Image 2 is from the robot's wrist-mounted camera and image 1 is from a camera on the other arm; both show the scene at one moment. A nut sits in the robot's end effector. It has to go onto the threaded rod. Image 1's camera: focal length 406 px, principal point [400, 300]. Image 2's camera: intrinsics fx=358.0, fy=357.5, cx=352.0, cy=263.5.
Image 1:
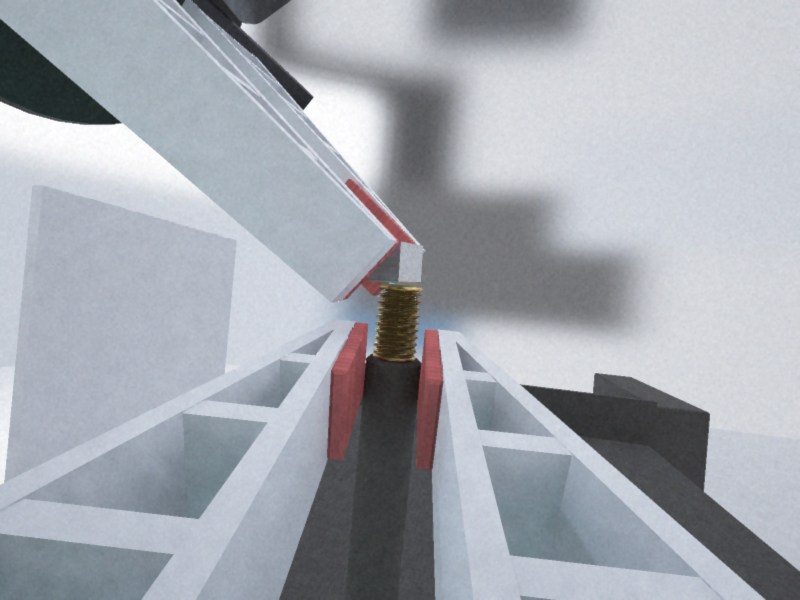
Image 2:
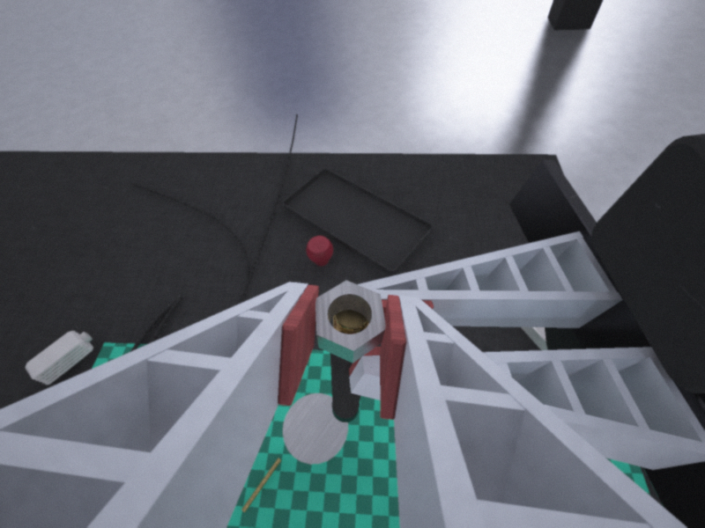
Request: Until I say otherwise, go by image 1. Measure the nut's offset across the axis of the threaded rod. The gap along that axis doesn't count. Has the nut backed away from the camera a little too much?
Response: Yes

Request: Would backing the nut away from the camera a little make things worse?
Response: Yes

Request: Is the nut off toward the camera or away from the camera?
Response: away from the camera

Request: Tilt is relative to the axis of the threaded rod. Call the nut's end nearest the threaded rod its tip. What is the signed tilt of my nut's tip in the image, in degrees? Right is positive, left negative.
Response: 2°

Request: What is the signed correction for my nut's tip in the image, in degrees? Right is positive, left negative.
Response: -2°

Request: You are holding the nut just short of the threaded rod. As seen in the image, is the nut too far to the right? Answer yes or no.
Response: No

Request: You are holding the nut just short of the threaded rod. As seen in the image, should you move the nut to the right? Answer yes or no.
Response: Yes
